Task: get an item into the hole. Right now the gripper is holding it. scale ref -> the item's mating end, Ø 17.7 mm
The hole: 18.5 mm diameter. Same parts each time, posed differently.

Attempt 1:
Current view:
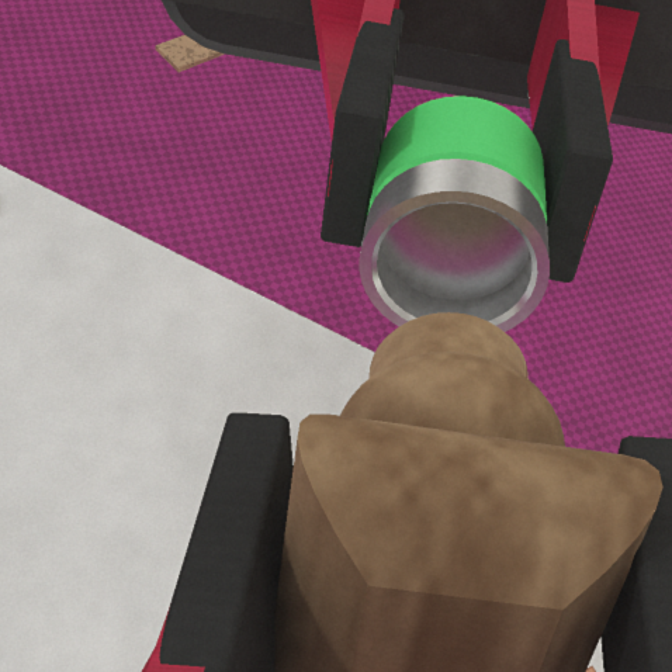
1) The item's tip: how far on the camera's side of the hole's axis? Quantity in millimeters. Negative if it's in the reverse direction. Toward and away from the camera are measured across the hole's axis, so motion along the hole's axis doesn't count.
-6
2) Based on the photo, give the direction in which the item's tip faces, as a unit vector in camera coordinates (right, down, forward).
[0.02, -0.56, 0.83]

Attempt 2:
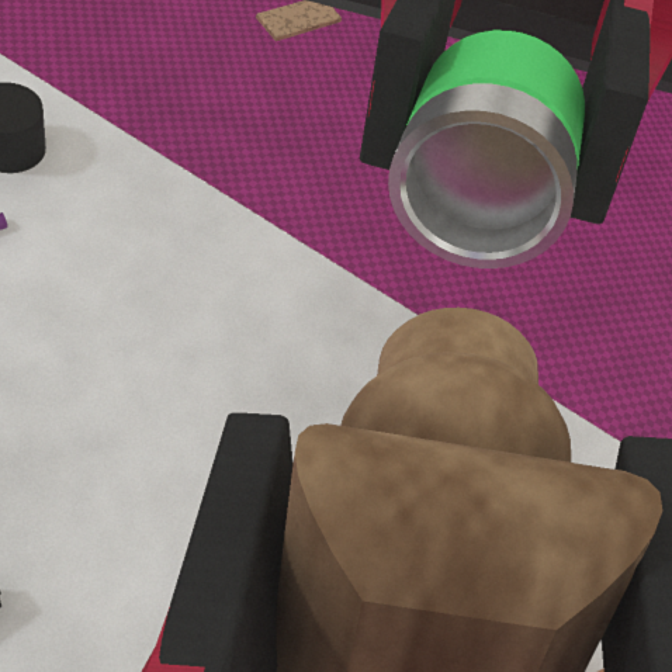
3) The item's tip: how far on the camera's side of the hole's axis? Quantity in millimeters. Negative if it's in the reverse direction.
-10
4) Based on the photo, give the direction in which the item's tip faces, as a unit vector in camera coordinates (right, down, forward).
[0.06, -0.61, 0.79]

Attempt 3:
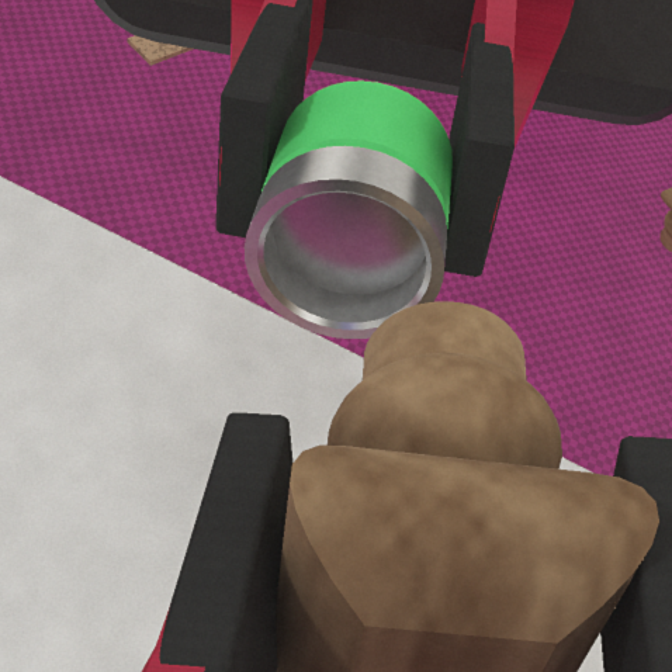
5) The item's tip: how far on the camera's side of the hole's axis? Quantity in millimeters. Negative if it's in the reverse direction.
-6
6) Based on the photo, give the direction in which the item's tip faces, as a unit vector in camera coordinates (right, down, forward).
[0.01, -0.68, 0.73]

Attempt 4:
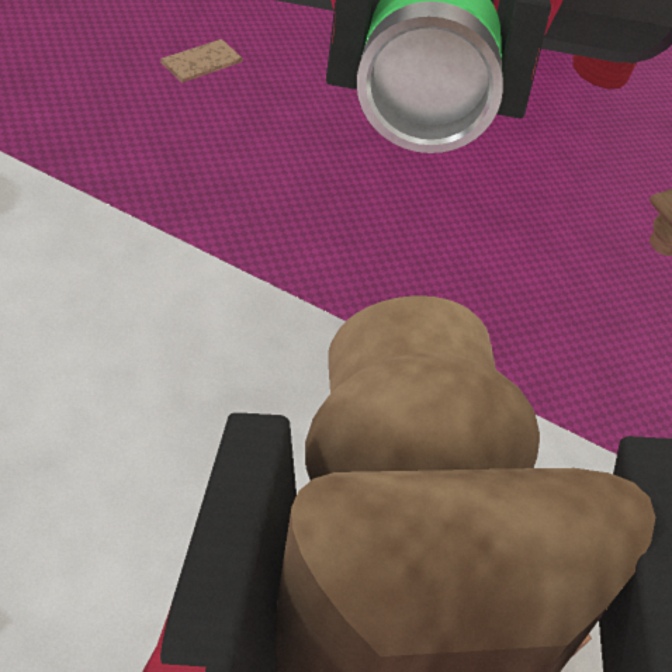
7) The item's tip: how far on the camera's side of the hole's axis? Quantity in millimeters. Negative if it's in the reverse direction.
-6
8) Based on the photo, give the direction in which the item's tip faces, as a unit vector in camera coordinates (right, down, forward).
[-0.12, -0.75, 0.65]

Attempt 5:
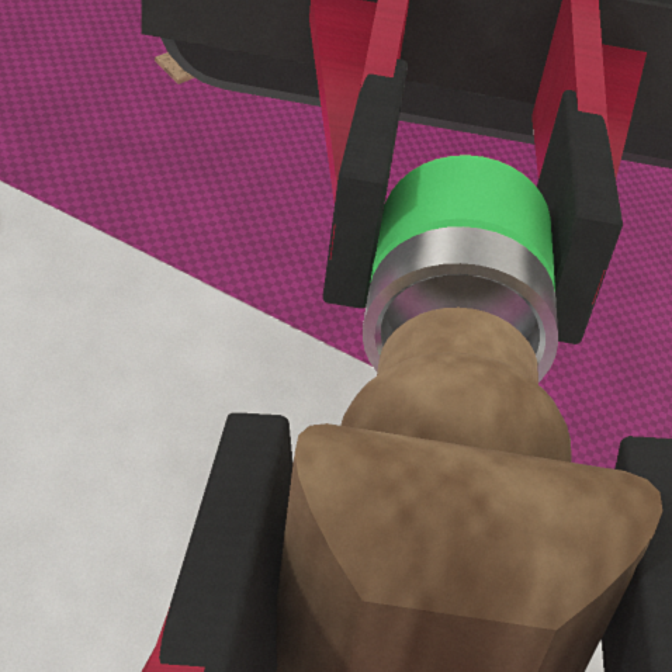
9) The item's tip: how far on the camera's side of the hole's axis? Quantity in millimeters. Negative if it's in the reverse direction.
0
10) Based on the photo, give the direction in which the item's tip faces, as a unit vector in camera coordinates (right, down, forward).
[0.06, -0.61, 0.79]
